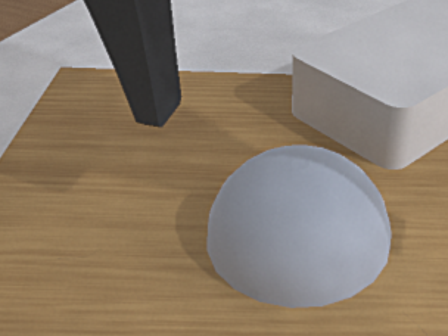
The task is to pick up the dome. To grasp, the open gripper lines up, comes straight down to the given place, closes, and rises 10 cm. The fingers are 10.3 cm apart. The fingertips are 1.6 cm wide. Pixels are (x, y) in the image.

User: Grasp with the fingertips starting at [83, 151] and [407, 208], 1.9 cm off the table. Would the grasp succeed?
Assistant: No.
